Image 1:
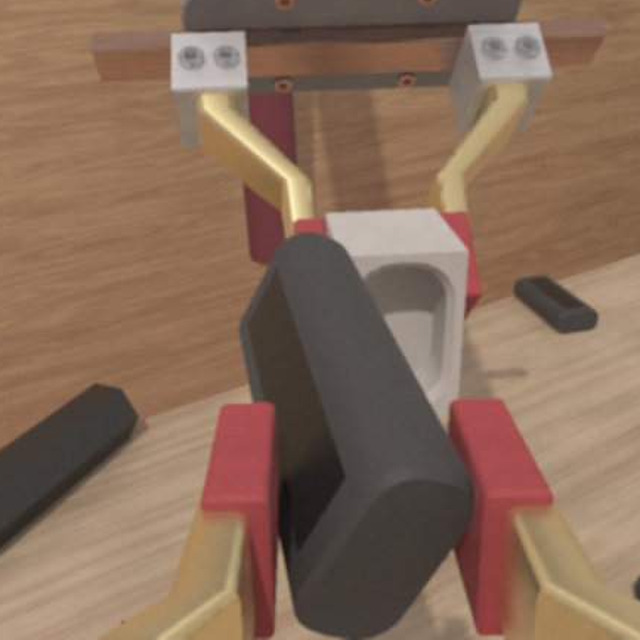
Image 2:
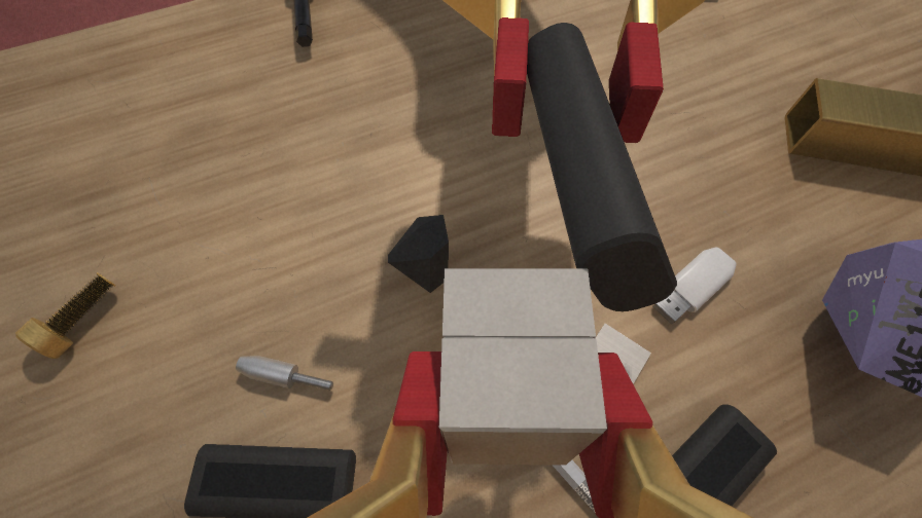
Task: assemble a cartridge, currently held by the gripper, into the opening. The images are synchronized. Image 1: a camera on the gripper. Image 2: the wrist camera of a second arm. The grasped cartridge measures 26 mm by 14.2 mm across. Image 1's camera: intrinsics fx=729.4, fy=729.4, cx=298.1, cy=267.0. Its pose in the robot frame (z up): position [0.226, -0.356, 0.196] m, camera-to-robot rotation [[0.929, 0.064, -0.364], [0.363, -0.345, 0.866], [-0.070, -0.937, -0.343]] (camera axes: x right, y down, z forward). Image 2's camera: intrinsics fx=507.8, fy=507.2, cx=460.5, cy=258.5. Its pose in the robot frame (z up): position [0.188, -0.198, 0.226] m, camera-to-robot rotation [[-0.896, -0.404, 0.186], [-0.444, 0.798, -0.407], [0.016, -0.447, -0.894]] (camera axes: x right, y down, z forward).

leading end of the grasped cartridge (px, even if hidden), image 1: [293, 295]
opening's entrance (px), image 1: [401, 340]
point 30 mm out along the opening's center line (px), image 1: [442, 433]
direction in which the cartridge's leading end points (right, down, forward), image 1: [-0.18, -0.45, 0.87]
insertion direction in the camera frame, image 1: [-0.07, -0.38, 0.92]
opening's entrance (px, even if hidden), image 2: [509, 311]
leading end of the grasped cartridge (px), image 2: [630, 280]
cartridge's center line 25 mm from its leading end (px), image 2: [596, 176]
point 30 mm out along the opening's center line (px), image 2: [505, 187]
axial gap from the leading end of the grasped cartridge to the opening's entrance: 1.2 mm
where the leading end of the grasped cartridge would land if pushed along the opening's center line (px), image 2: [631, 286]
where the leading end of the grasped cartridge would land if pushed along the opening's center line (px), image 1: [292, 292]
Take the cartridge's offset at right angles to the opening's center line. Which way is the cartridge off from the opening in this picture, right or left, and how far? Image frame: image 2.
Right, 22.2 mm
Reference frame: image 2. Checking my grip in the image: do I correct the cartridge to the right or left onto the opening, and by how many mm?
Left, 22.2 mm
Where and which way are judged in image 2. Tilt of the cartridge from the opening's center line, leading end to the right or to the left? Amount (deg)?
right, 7°
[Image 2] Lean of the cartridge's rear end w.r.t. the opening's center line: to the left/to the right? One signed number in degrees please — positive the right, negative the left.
-7
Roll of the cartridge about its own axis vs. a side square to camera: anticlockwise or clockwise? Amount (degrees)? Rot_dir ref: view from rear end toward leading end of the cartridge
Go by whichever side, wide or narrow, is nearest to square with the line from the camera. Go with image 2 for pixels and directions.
clockwise, 5°
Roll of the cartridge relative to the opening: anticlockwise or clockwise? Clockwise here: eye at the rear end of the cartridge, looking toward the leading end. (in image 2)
clockwise
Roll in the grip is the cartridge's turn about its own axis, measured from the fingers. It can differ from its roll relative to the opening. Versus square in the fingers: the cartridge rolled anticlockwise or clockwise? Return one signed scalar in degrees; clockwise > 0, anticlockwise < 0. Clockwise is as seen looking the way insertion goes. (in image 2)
28
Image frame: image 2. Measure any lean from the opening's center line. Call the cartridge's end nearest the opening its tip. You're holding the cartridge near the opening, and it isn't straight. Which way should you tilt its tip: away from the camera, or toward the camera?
away
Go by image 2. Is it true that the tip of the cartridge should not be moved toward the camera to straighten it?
Yes
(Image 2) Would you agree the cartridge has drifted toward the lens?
Yes
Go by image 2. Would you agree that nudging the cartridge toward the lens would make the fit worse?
Yes
